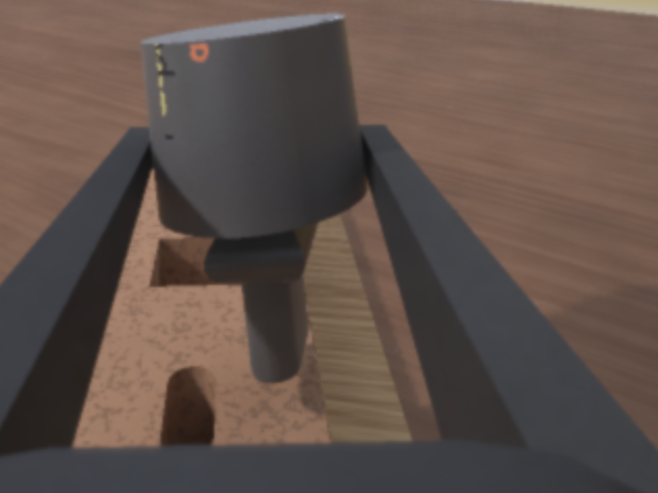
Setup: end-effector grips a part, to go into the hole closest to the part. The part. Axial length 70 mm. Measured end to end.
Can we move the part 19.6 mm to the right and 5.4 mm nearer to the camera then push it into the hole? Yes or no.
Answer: No. That move goes the wrong way. Tilt the part's top 7° to the right and 8° nearer to the camera, pivoting on its tip. Turn it 12° anticlockwise, as seen from its top. Shift the part 19.6 mm to the left and 5.4 mm nearer to the camera. Then slide it straight in.
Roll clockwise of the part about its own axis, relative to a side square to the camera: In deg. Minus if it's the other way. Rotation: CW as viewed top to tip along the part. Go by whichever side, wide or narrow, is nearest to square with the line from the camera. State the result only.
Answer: 12
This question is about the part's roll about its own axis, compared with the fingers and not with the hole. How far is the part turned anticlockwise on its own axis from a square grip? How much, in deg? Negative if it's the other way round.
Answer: -11
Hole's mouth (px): (189, 408)
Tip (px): (282, 351)
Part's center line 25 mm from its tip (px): (267, 231)
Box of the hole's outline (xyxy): [160, 366, 216, 457]
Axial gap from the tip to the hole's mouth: 7.9 mm
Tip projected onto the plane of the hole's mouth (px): (282, 387)
